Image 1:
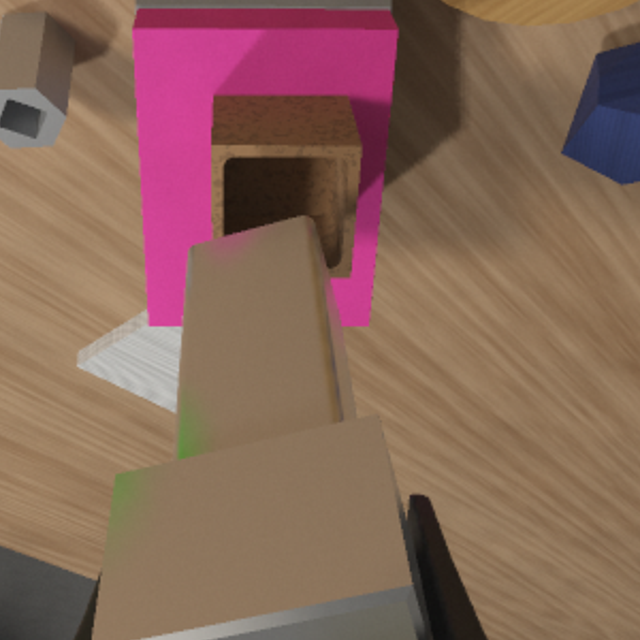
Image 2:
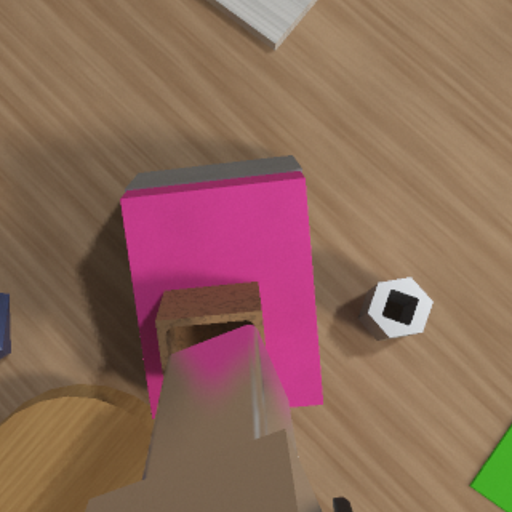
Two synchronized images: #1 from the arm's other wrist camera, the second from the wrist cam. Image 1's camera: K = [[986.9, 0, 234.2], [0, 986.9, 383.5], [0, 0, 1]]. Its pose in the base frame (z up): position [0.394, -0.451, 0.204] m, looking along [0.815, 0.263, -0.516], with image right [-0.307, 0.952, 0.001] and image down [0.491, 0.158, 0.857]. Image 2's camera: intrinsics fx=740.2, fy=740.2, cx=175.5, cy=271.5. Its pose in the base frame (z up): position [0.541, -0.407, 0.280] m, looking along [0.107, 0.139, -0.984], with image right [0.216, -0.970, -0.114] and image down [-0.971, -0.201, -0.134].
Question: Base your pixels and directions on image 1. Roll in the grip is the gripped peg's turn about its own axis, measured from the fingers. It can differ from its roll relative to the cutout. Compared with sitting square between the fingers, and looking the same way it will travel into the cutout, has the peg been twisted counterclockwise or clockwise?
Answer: counterclockwise
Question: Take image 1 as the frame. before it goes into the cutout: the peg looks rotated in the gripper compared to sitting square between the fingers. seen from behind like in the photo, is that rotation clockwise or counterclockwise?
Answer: counterclockwise
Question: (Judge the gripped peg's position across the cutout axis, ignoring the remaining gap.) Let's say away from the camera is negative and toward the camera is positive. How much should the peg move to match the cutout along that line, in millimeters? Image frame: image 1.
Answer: +3.9 mm
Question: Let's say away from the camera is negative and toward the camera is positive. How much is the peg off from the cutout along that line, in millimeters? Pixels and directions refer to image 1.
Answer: -3.9 mm
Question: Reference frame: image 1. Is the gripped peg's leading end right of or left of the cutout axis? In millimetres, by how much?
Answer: left, 4.8 mm
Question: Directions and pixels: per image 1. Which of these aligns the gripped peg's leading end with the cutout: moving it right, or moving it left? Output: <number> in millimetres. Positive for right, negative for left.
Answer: 4.8
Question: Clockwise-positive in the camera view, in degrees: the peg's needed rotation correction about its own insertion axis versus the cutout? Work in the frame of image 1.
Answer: 16.8°
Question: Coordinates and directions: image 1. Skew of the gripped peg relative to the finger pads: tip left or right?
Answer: left
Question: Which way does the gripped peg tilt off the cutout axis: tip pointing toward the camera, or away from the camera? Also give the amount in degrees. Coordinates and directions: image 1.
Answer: 0.0 degrees
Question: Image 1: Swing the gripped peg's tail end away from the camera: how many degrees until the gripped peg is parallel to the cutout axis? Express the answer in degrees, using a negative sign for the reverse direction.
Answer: 0.0
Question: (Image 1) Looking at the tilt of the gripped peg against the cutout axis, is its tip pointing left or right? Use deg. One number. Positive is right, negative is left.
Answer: 0.0
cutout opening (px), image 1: [283, 214]
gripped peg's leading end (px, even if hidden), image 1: [265, 284]
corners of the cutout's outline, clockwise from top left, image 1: [222, 156], [349, 156], [341, 268], [222, 268]
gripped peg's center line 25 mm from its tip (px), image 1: [269, 357]
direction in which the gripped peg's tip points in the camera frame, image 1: [0.00, -0.58, 0.81]
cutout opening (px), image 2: [214, 365]
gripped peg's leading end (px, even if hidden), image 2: [227, 380]
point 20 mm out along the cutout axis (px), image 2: [212, 395]
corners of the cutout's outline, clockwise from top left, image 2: [164, 327], [254, 319], [263, 402], [175, 409]
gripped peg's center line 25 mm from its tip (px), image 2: [227, 426]
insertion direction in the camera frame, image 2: [0.07, -0.27, 0.96]
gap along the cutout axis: 21.3 mm
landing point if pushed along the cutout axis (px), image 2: [228, 350]
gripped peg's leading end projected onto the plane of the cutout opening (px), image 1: [262, 233]
